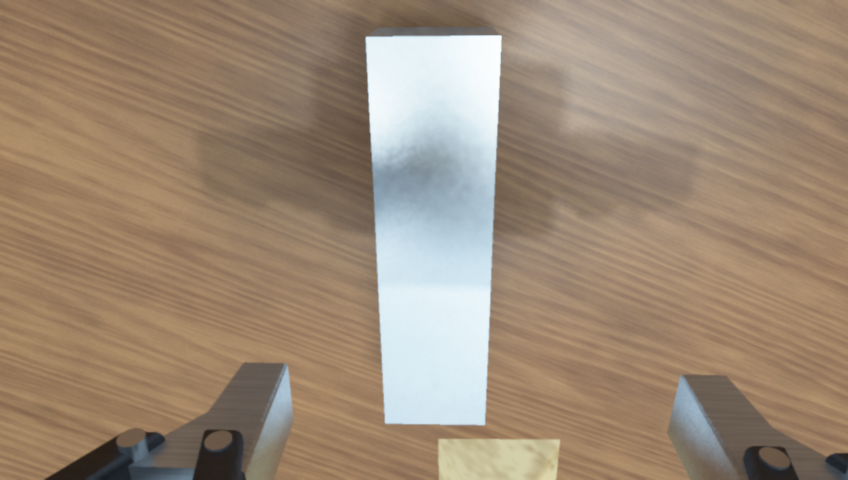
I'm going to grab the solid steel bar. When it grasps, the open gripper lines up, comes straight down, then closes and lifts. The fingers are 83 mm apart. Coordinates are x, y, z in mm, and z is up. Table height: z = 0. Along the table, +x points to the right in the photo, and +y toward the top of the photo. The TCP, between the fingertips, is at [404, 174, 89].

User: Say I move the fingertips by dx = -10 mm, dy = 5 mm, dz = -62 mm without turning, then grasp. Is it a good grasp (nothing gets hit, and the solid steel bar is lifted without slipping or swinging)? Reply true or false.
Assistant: true

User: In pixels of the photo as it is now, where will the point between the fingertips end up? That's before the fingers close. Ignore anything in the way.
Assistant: [436, 253]

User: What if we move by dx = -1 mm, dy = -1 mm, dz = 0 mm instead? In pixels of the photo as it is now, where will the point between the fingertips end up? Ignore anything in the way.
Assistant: [476, 404]

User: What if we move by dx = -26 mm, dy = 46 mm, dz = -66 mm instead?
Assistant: [382, 119]
